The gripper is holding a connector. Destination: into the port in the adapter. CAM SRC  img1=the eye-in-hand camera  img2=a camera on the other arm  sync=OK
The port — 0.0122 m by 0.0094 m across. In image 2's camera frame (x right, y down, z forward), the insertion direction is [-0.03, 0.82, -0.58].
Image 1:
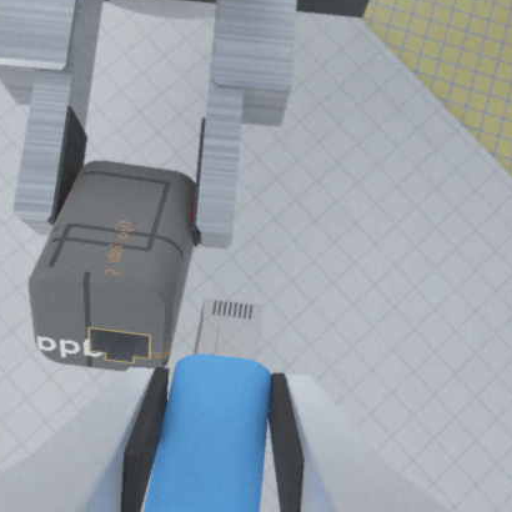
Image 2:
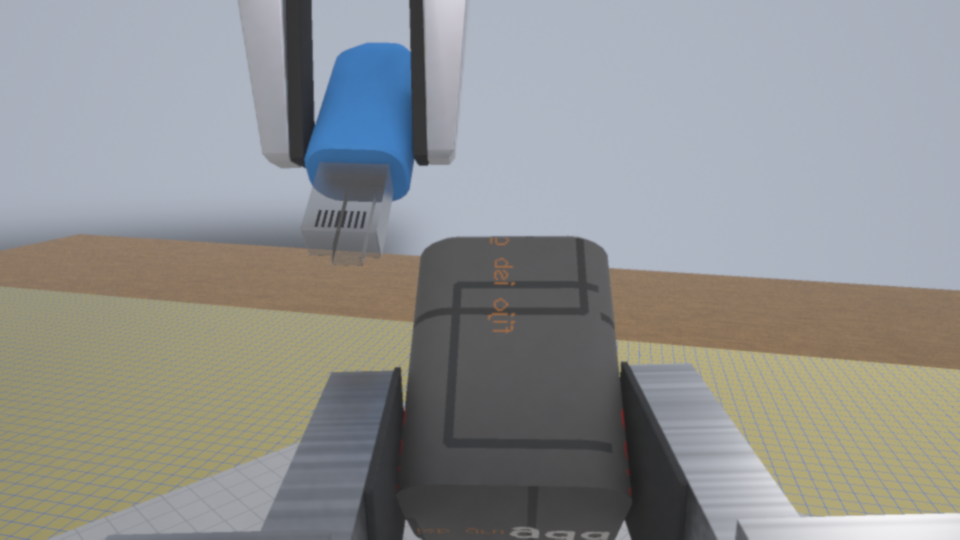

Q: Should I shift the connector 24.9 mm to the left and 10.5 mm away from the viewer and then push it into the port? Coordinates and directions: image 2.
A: No. That move goes the wrong way. Tilt the connector's tail end 3 degrees toward the viewer, pivoting on its leading end. Roll it 3 degrees clockwise, as seen from its tail end. Move the connector 24.9 mm to the right and 10.5 mm away from the viewer. Then guide it straight in.
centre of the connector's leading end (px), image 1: (233, 311)
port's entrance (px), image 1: (119, 343)
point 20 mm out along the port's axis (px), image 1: (94, 427)
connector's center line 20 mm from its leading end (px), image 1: (219, 400)
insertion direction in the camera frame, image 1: [0.04, -0.62, 0.79]
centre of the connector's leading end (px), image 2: (341, 244)
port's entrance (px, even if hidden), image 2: (490, 298)
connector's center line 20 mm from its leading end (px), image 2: (362, 156)
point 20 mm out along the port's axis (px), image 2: (493, 209)
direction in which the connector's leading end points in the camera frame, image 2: [-0.05, 0.78, -0.62]
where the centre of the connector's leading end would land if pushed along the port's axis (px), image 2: (341, 246)
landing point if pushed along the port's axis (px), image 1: (233, 309)
